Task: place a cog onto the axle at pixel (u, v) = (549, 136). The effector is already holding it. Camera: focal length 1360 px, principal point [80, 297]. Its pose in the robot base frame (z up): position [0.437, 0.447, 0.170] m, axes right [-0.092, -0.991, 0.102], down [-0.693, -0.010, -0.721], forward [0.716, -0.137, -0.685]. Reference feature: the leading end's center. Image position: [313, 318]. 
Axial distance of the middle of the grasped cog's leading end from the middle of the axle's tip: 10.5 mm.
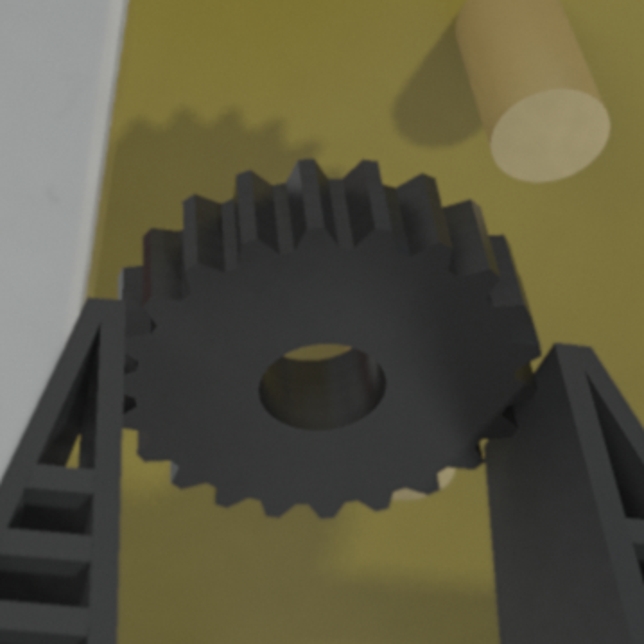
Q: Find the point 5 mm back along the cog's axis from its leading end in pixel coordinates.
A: [319, 365]
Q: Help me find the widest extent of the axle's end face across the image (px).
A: 122 px
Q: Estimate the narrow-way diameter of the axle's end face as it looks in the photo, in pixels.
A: 88 px
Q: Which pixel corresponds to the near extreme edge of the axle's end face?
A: [542, 91]
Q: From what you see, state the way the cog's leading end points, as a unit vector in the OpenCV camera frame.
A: [0.03, -0.69, 0.73]
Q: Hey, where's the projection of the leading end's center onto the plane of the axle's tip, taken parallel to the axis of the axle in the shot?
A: [301, 229]
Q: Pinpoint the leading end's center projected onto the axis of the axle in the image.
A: [581, 225]
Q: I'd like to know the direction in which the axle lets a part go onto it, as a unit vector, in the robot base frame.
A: [0.99, -0.13, 0.00]
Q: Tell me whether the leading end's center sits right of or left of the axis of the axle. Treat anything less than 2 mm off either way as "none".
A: Left
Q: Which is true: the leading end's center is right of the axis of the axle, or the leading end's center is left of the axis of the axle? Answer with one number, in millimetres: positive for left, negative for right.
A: 20
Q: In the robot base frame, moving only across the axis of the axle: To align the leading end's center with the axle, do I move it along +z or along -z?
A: +z
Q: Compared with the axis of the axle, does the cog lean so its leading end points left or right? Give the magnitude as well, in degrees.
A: 0°
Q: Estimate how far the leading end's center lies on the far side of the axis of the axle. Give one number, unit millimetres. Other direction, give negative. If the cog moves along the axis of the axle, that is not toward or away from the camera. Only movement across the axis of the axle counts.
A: 3
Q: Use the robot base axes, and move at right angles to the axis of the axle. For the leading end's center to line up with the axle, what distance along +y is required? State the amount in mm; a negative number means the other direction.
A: -17
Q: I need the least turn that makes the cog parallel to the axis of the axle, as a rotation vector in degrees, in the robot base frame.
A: [0, 0, 0]
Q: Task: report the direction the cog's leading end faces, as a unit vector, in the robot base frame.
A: [0.99, -0.13, 0.00]
